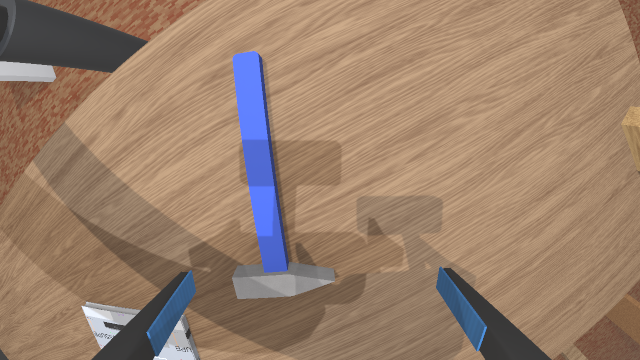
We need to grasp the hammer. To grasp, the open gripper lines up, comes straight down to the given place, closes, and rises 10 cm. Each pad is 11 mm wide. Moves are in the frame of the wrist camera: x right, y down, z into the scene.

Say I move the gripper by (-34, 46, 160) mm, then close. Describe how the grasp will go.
It's held firmly, and lifts cleanly.
